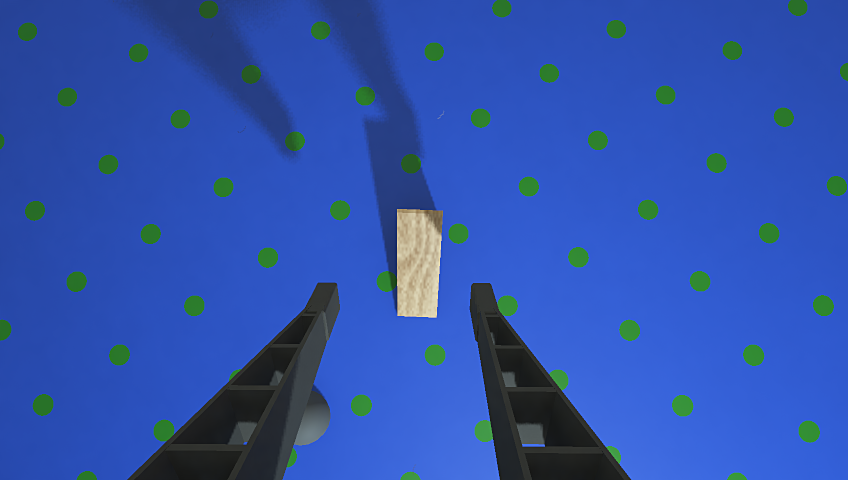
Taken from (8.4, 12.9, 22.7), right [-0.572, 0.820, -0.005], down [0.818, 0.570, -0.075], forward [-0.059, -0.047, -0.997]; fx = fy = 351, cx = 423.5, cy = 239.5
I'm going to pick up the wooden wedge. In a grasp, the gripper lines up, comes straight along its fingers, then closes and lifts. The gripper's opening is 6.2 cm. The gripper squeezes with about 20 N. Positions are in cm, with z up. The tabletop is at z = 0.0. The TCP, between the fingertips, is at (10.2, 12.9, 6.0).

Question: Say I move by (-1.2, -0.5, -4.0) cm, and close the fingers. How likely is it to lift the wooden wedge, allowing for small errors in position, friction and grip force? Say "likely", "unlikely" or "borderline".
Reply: borderline
